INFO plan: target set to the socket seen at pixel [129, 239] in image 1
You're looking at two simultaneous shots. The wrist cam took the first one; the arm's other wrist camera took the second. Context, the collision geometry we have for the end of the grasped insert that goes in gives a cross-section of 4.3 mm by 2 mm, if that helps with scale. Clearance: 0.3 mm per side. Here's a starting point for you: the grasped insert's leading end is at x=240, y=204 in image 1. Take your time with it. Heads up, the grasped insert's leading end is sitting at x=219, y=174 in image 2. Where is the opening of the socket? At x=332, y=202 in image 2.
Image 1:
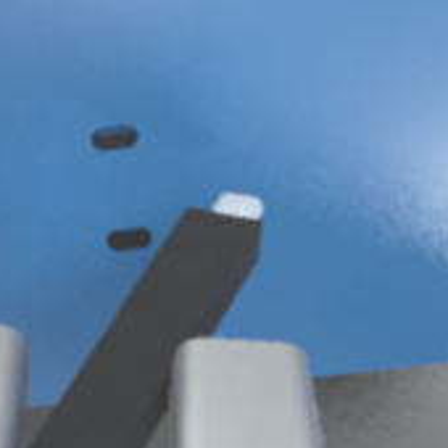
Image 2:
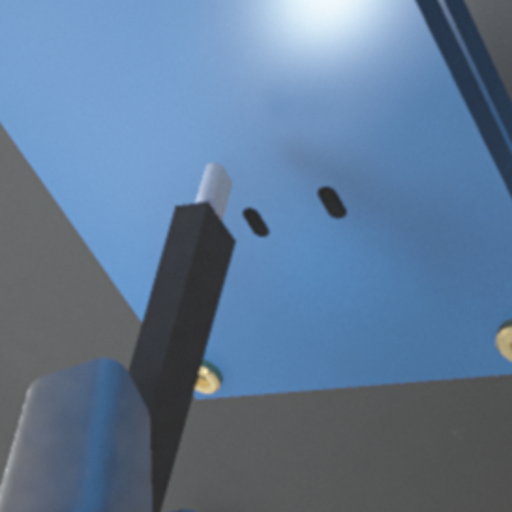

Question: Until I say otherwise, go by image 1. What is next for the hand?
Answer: Swing the grasped insert's rear end 18° right, pivoting on its tip. Twist it 12° counterclockwise, as seen from its rear end. Move the grasped insert 11.5 mm left and 6.1 mm away from the camera. Then slide it straight in.
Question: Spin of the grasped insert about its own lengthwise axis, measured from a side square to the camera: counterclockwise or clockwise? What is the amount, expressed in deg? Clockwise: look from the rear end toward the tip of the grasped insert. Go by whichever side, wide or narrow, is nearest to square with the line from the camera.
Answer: 24° counterclockwise
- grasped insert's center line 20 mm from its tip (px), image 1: x=183, y=295
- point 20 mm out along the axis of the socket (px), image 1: x=126, y=322
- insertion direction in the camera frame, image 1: [0.07, -0.42, 0.91]
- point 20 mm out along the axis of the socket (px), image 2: x=274, y=311
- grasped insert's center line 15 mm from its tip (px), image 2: x=188, y=284
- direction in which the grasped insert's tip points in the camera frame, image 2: [0.28, -0.80, 0.54]
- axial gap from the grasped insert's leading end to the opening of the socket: 8.5 mm
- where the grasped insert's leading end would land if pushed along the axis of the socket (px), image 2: x=247, y=136
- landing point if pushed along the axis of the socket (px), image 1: x=234, y=175
